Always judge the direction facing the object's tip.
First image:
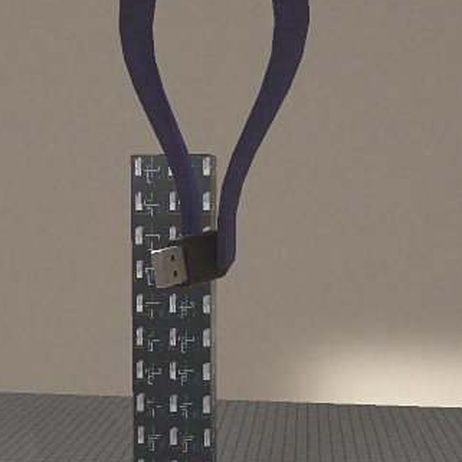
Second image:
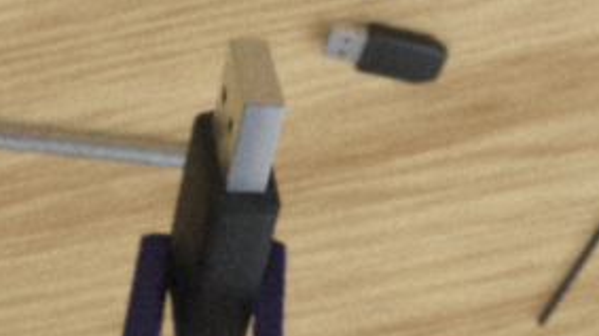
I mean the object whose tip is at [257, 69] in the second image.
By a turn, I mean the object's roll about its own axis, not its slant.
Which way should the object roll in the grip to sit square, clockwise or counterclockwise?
Clockwise

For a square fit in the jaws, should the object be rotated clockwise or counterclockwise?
Clockwise
